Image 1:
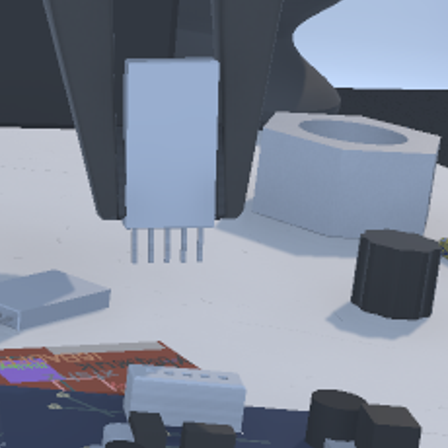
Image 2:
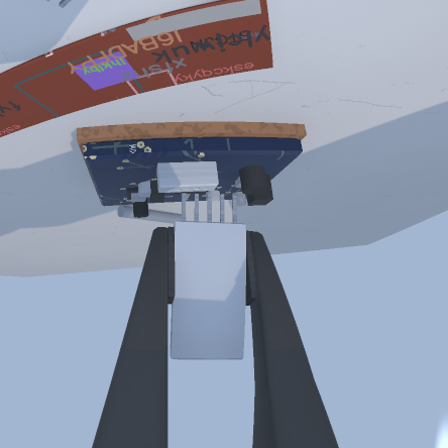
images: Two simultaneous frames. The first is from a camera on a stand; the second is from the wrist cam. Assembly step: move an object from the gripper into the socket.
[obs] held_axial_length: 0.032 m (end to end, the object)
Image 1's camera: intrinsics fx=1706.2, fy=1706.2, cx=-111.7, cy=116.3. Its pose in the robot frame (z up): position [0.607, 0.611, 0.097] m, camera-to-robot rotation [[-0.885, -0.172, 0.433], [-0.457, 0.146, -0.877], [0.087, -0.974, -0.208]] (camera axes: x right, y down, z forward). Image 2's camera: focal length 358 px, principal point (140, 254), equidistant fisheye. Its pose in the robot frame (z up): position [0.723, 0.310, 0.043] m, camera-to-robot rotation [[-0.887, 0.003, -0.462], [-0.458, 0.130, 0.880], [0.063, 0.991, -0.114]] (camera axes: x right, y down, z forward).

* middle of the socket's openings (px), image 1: (187, 374)
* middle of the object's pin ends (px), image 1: (166, 262)
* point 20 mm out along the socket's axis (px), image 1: (204, 238)
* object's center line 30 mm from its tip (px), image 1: (171, 71)
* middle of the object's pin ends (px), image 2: (209, 194)
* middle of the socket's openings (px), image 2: (188, 189)
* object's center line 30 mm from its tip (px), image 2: (206, 349)
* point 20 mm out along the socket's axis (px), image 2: (194, 262)
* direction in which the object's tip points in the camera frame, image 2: [0.04, -0.99, 0.12]
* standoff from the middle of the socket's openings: 0.0089 m
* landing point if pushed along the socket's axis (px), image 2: (204, 153)
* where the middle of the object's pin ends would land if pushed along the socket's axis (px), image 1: (160, 316)
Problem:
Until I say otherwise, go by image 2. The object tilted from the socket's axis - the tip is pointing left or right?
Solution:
right
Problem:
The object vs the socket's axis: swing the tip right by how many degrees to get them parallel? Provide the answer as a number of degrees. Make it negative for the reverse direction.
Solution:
-5
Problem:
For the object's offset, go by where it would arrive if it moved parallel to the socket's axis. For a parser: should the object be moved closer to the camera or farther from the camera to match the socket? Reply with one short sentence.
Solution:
It should be moved farther from the camera.
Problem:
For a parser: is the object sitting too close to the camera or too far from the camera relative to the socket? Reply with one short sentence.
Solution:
It is too close to the camera.
